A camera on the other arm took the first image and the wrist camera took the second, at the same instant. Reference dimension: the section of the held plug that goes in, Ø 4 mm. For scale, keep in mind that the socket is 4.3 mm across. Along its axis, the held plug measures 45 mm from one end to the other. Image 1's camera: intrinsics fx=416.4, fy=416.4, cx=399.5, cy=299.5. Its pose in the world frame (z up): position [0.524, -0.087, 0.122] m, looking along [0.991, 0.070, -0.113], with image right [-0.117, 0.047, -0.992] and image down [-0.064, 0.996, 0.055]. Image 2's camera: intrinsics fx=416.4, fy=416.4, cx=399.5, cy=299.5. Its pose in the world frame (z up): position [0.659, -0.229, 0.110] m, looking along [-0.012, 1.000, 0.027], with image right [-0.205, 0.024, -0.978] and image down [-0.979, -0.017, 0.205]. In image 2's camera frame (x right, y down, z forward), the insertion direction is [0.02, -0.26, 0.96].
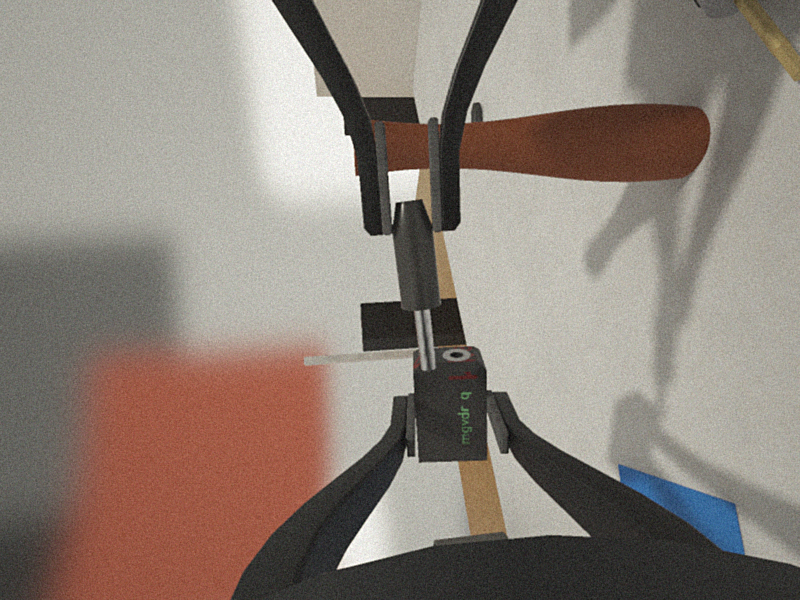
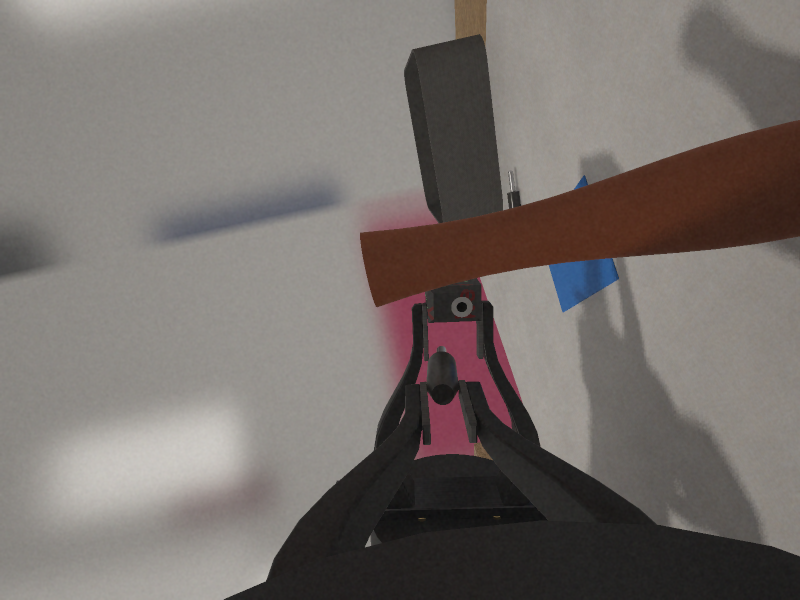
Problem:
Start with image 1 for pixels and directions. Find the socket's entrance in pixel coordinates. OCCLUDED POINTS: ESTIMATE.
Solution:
[456, 354]
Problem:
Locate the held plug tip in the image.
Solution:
[428, 369]
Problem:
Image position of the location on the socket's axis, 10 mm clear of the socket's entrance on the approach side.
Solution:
[455, 324]
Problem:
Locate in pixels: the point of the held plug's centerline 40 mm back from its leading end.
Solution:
[411, 220]
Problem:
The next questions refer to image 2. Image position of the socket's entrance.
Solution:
[461, 307]
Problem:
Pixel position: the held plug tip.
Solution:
[441, 350]
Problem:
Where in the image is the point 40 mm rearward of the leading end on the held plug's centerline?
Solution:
[442, 388]
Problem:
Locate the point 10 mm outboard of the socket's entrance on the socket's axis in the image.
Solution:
[465, 314]
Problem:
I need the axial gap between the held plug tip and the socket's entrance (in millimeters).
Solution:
4.1 mm
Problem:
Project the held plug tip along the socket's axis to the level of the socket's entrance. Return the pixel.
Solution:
[440, 346]
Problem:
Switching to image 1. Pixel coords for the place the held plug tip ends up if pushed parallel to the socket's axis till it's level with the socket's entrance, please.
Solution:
[429, 383]
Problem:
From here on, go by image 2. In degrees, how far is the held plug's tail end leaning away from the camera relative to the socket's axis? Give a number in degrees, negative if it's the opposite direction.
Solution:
-6
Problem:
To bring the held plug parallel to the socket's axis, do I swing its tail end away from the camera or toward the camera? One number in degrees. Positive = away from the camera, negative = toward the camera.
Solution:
6
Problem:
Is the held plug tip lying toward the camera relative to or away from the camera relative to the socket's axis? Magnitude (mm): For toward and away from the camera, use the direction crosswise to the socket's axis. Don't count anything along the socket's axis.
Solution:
away, 13.8 mm
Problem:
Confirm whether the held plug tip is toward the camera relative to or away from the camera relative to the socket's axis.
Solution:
away
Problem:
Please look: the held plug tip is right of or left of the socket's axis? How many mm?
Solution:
left, 12.8 mm
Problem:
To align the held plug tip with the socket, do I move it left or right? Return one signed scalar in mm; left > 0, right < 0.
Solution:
-12.8
